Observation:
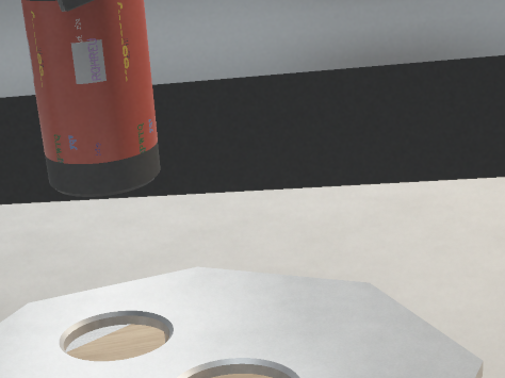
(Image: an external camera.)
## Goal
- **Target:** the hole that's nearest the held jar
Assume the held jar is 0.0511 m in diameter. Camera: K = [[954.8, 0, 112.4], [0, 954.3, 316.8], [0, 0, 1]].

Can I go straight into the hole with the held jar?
No. Swing the held jar's upper end 3° further from the camera, pivoting on its lower end. Move the held jar 5 mm to the left. Then push it straight in.
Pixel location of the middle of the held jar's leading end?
(105, 178)
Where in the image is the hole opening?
(116, 334)
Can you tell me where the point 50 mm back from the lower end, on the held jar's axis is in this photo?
(91, 69)
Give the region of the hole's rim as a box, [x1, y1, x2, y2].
[63, 312, 169, 359]
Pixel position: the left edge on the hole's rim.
(62, 341)
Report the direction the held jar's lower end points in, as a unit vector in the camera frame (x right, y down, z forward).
[0.12, 0.89, 0.45]
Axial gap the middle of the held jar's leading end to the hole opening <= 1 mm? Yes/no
no
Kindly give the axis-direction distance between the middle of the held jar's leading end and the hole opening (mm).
79 mm
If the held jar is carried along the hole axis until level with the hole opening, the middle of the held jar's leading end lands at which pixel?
(125, 333)
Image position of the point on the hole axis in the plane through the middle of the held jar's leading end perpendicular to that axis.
(94, 180)
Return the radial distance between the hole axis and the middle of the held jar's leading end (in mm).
5 mm
